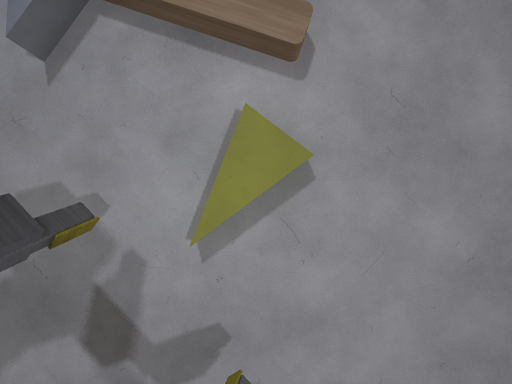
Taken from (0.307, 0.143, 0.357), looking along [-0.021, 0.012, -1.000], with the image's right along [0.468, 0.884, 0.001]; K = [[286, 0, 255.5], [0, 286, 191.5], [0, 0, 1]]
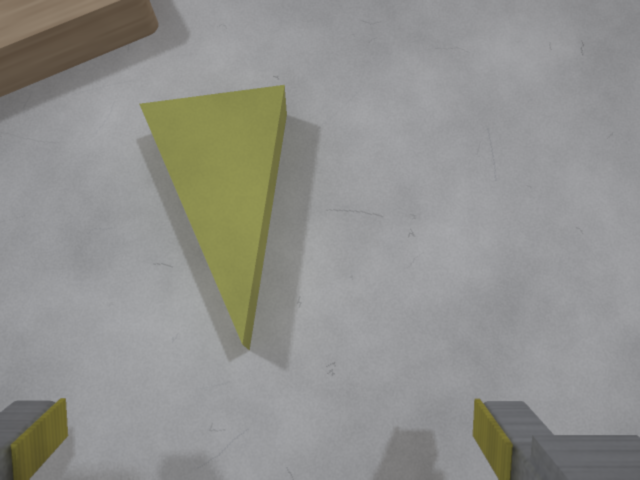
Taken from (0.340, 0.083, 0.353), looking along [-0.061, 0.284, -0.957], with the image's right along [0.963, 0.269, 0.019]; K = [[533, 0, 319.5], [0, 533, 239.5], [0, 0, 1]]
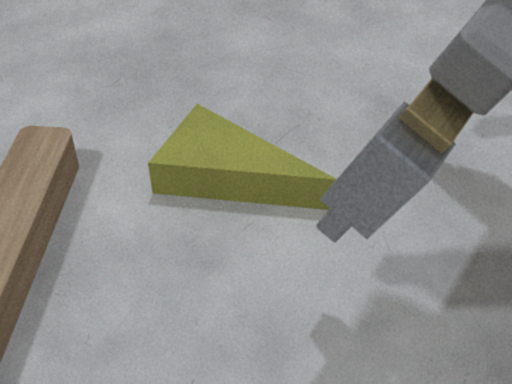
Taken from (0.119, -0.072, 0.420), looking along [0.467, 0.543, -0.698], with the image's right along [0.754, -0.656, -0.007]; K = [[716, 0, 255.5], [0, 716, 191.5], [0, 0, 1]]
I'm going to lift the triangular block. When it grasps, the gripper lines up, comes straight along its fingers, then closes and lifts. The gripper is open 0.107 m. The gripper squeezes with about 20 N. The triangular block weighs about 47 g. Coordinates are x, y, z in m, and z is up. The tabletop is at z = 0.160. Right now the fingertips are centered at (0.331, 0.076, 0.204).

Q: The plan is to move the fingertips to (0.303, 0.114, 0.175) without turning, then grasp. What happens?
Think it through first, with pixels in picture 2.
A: Open fingertips: (72, 279) and (388, 280)
Their height above the table: 0.015 m
Way in: clear.
The fingers overlap it by 0.009 m from their tips.
Width at the pads: 0.015 m
Once gripped, the pads press on it about 15° from head-on.
Weight: about 47 g
Center of mass: (226, 182)
The pads can hold that.
Answer: It's held firmly, and lifts cleanly.
